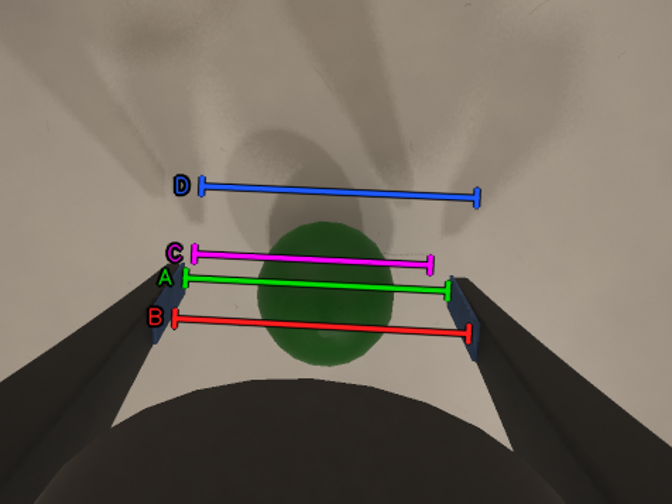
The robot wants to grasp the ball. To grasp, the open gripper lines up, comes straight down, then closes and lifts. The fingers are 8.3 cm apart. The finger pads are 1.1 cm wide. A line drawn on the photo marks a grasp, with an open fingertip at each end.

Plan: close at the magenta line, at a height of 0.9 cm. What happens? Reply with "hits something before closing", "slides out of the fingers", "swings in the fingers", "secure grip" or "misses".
secure grip
